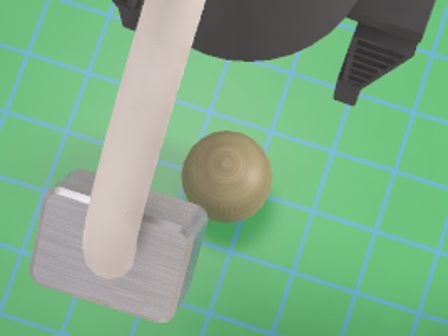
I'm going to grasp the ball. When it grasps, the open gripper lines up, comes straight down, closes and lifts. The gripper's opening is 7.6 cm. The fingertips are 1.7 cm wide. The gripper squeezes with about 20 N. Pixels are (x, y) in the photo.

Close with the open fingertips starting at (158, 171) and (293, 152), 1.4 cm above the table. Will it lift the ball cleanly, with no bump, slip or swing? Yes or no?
Yes
